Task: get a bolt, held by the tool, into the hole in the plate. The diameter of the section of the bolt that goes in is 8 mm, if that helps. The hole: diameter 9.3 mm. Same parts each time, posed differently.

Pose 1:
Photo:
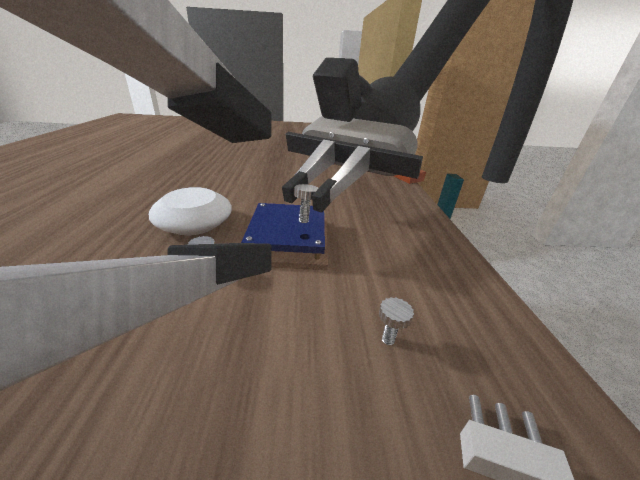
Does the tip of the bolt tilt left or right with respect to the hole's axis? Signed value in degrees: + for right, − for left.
-3

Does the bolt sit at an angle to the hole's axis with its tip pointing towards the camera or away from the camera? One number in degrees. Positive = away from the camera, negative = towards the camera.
-6
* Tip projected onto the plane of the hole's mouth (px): (303, 239)
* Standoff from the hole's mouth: 17.1 mm

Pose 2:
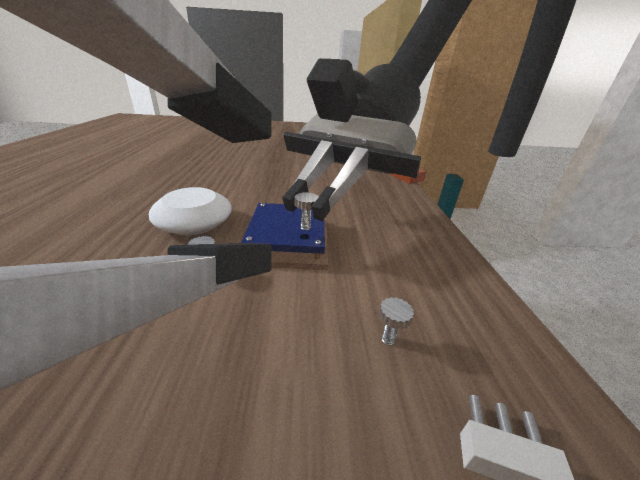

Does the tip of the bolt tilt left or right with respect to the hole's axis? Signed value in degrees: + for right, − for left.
0

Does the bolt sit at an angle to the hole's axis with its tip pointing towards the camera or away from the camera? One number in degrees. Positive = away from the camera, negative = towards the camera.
0
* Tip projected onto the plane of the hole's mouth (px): (305, 236)
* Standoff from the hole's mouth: 8.6 mm

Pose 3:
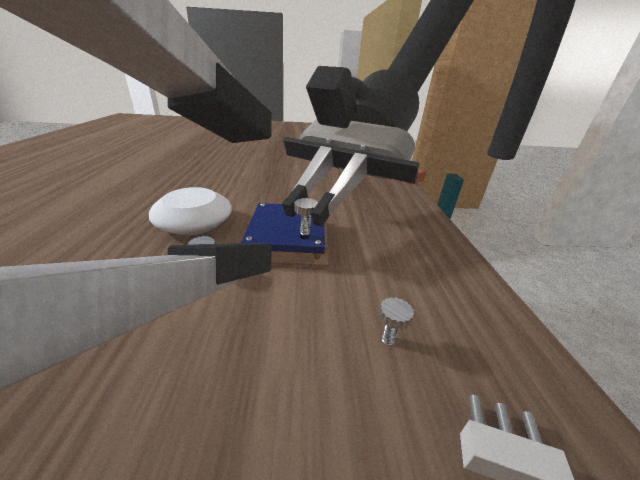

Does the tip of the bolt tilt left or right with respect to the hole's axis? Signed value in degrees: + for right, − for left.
0

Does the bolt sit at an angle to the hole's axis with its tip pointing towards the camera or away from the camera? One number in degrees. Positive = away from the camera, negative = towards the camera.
0
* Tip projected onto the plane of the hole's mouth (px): (305, 236)
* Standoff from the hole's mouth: 3.6 mm

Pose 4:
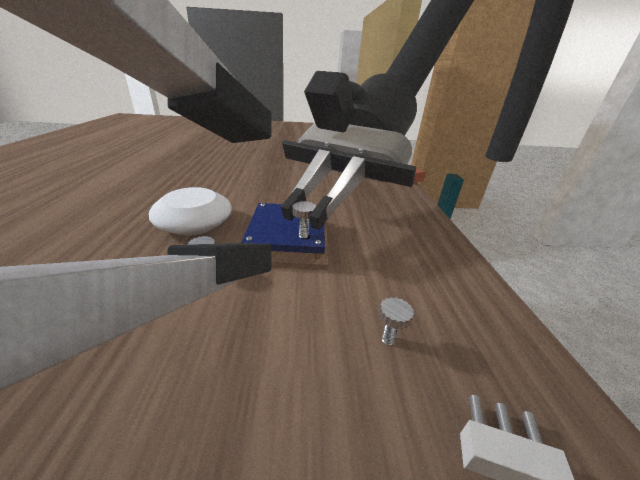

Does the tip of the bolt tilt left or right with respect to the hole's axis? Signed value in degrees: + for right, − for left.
0

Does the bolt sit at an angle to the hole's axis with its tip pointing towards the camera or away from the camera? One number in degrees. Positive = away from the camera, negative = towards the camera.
0
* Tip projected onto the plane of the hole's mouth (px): (303, 236)
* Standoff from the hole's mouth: 0.2 mm

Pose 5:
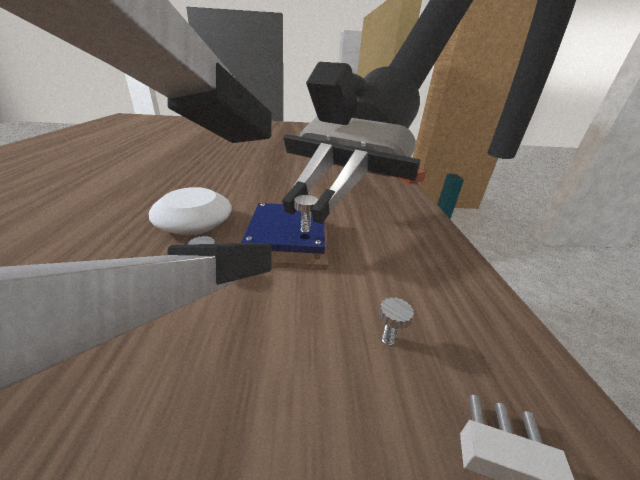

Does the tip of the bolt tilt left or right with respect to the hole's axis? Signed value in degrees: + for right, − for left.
0

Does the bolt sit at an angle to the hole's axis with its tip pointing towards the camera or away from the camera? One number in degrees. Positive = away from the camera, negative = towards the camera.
0
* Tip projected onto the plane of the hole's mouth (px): (305, 236)
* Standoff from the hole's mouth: 6.4 mm
